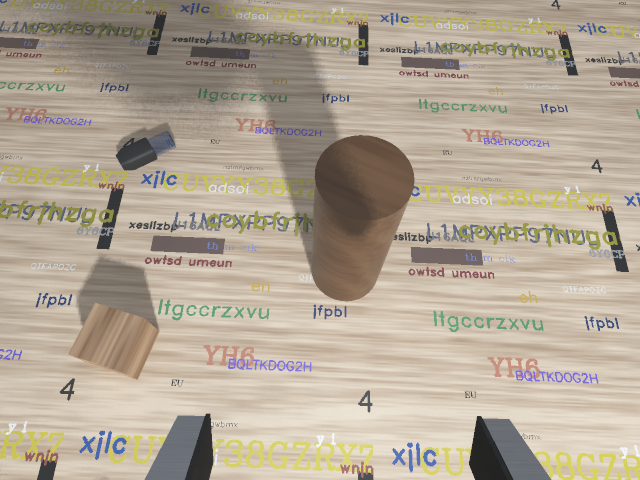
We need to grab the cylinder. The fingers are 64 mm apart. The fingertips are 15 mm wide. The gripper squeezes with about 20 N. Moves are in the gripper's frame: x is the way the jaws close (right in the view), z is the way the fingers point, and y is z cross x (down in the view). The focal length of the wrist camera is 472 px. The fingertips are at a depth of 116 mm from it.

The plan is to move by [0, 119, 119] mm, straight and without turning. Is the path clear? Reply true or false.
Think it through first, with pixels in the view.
Path of the gripper's tip: [343, 438] to [321, 450]
Height above the table: 156 mm to -11 mm
After 151 mm, a finger hits the table at [382, 461].
Answer: false
